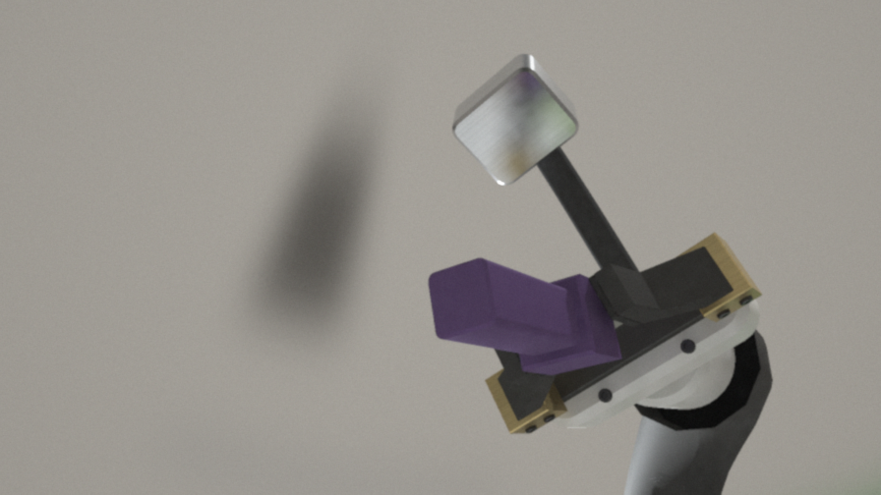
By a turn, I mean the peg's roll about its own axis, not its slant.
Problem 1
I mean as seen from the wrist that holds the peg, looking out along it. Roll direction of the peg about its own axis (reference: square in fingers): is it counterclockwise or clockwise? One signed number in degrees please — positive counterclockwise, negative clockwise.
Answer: 18
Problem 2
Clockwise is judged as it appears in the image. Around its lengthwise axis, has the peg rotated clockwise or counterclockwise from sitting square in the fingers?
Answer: Clockwise
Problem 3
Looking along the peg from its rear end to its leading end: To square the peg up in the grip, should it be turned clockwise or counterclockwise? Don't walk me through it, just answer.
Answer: Clockwise
